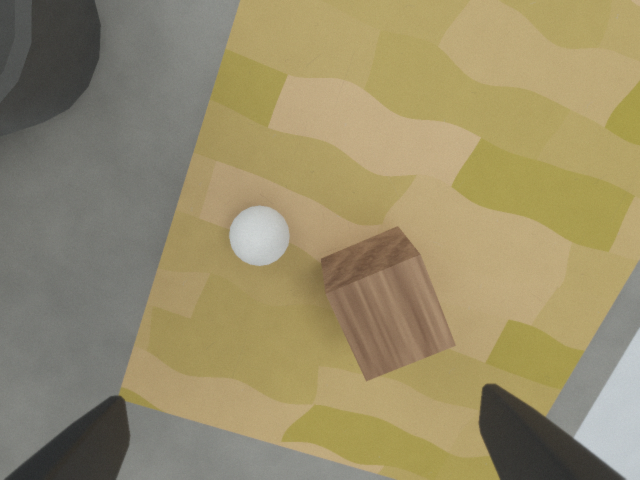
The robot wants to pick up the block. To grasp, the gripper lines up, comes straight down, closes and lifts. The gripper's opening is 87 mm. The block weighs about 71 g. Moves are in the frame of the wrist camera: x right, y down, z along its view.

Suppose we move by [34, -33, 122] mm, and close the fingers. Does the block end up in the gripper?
Yes.

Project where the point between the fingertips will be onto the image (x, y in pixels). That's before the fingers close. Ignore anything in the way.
[380, 258]

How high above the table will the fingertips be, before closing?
24 mm

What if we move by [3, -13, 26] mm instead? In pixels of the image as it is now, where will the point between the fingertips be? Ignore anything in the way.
[320, 336]

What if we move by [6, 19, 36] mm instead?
[328, 429]

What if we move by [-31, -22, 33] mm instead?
[211, 304]

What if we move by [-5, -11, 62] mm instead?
[298, 321]

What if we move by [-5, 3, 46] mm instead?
[296, 370]

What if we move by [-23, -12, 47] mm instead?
[244, 326]
